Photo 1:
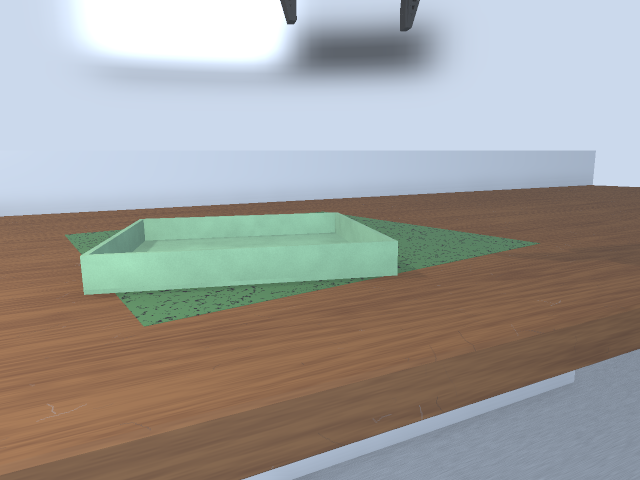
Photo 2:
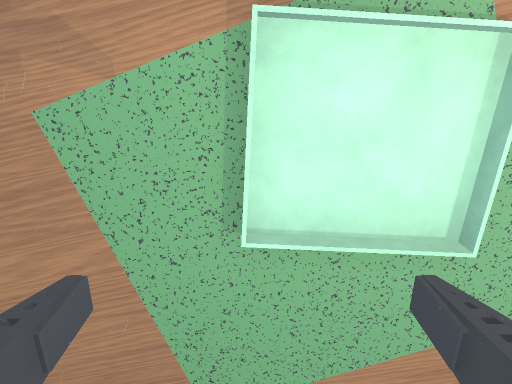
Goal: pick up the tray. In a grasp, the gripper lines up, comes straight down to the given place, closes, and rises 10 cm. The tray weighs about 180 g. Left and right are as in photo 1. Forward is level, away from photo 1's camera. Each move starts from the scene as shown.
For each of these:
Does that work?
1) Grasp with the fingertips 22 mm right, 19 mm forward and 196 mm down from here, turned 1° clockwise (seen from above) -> Yes.
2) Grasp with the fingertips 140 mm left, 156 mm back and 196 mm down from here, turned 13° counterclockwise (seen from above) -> No.
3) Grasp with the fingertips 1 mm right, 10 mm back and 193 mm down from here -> Yes.
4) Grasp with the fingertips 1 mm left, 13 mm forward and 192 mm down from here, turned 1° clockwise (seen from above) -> Yes.
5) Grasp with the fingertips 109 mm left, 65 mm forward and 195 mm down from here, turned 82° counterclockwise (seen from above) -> Yes.
